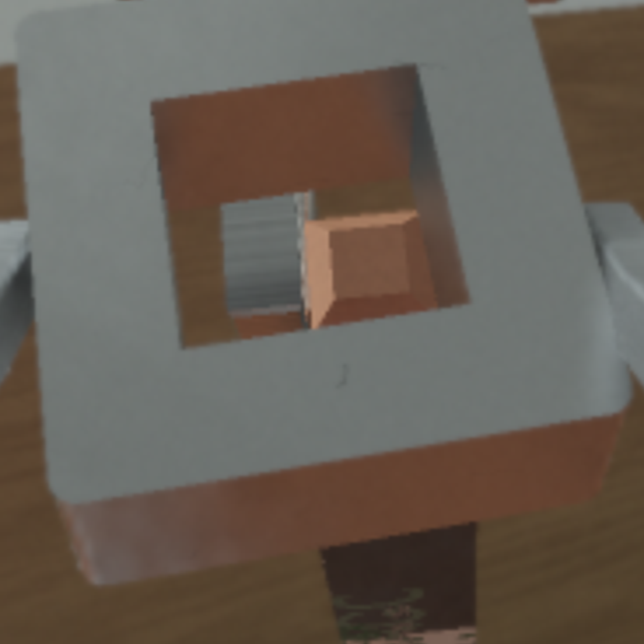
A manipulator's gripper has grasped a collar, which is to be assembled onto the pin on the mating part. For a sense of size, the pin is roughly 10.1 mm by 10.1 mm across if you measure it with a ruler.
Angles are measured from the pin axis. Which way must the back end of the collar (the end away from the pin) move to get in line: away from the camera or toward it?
Toward it
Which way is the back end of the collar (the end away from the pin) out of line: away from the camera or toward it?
Away from the camera
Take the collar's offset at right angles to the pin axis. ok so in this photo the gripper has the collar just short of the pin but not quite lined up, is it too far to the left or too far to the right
too far to the left
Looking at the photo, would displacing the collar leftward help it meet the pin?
No
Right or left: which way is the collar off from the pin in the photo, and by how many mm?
Left, 5 mm
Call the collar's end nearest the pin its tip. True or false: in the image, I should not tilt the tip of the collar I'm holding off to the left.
True
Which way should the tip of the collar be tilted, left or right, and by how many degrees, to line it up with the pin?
Right, 3.7 degrees
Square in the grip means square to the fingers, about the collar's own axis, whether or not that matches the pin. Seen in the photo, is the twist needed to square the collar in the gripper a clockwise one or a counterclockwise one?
It's a clockwise twist.
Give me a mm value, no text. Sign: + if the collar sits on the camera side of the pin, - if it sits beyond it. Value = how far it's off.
8
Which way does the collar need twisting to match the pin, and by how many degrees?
Clockwise, 5.2°
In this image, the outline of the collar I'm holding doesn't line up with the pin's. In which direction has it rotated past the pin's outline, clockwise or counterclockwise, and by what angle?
Counterclockwise, 5.2°.
